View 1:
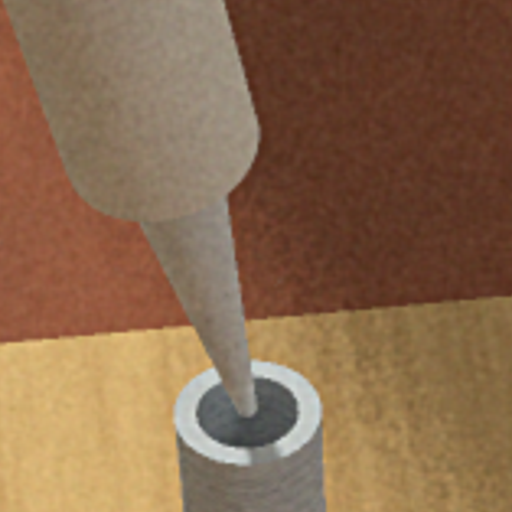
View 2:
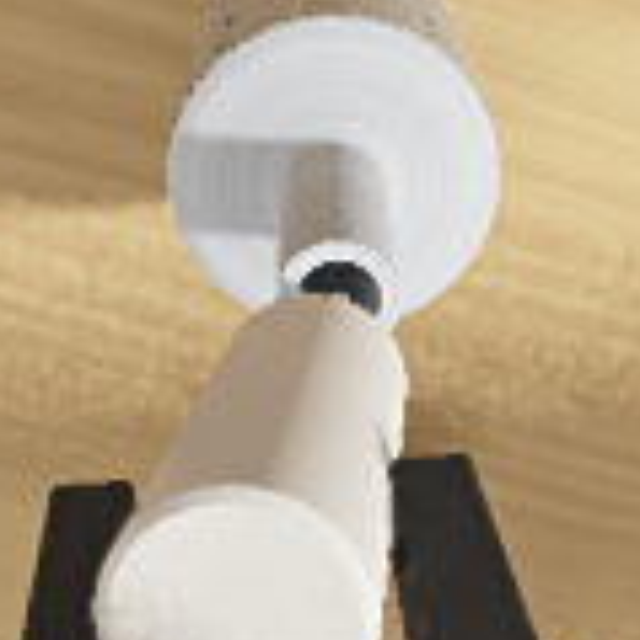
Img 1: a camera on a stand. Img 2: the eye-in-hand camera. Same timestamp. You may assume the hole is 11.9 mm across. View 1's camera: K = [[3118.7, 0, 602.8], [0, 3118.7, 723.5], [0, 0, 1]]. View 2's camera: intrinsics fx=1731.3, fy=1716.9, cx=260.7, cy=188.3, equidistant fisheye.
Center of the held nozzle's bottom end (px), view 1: [247, 409]
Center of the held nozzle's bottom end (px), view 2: [338, 301]
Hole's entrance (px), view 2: [338, 300]
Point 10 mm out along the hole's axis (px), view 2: [339, 329]
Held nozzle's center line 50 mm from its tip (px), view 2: [309, 394]
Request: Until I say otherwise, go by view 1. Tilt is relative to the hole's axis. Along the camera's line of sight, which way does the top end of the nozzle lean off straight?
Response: Toward the camera
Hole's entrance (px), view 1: [247, 411]
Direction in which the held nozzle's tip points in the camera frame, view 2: [0.11, -0.13, 0.99]
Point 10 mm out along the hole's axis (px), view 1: [243, 348]
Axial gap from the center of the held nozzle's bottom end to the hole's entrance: 0.4 mm
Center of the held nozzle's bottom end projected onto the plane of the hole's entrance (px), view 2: [338, 300]
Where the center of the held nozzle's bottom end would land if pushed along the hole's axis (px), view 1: [247, 411]
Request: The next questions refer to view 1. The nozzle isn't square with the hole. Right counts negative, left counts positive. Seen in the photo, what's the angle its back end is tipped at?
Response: 9°
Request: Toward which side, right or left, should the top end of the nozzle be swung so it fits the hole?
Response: right
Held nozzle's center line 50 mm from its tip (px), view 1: [152, 117]
